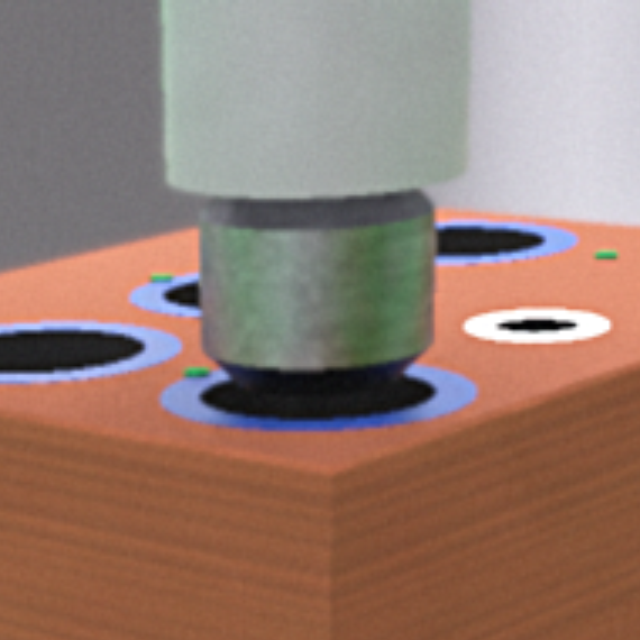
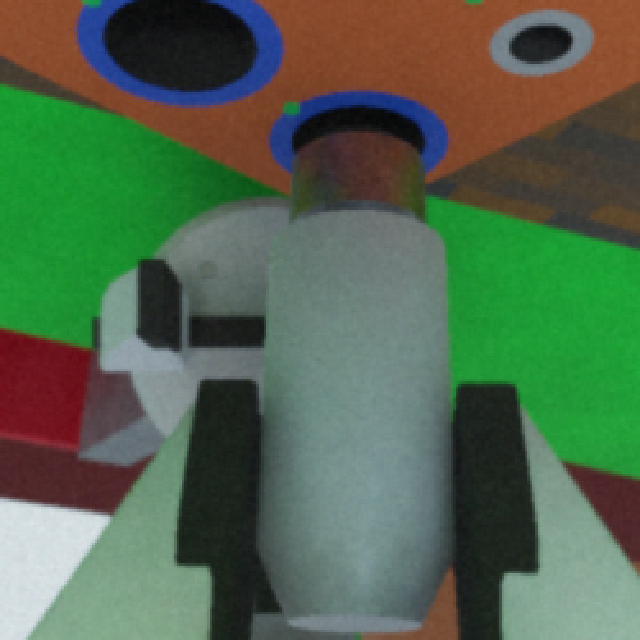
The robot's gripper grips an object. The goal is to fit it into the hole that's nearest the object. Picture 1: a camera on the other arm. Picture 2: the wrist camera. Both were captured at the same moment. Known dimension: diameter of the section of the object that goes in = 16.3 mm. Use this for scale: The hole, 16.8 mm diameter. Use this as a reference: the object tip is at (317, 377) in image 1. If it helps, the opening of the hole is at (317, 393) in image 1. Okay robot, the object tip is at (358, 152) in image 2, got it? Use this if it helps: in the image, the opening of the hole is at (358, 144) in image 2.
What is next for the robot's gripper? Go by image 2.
It's lined up and straight, so slide it straight in.
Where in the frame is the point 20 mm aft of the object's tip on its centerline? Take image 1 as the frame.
(316, 82)
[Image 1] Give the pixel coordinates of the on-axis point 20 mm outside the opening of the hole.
(318, 100)
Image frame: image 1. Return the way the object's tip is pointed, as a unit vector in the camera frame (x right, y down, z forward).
[0.05, 0.91, 0.41]
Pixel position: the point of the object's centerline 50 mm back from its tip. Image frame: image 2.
(355, 567)
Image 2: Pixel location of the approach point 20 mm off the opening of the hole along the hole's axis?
(358, 289)
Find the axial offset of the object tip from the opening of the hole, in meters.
0.0012 m
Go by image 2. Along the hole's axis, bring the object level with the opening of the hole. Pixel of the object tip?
(358, 144)
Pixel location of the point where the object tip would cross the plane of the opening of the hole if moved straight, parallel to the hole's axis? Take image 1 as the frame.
(317, 393)
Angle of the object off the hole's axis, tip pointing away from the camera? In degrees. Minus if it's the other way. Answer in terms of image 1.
0.1
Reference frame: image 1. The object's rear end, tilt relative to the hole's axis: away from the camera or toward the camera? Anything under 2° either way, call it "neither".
neither
